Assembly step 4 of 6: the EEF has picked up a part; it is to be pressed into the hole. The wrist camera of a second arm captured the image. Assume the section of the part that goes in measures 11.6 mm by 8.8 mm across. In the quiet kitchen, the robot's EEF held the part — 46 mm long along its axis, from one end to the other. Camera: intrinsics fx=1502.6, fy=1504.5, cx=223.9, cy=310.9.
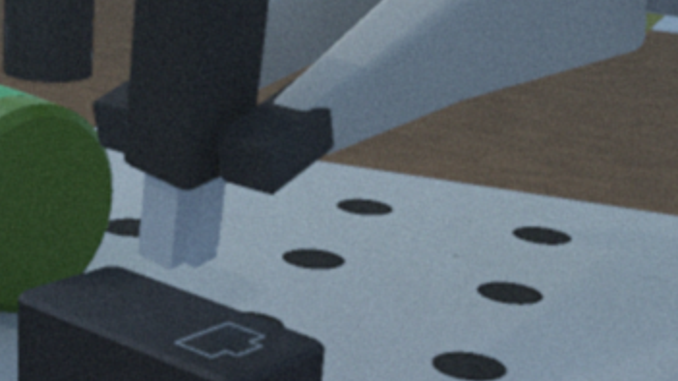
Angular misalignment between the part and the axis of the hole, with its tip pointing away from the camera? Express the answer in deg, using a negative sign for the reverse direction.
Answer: 9.9
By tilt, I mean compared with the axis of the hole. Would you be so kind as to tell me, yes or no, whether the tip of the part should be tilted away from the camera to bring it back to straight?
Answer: No
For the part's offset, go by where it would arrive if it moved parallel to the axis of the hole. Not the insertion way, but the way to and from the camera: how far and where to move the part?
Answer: 6.1 mm closer to the camera
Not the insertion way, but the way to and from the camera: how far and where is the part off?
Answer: 6.1 mm too far from the camera
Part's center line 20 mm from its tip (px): (190, 132)
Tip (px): (178, 250)
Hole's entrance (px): (220, 339)
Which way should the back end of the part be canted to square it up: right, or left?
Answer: It should be canted left.
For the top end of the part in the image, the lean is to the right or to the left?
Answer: right
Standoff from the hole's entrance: 12.0 mm
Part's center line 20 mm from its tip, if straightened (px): (185, 124)
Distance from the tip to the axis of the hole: 9.4 mm
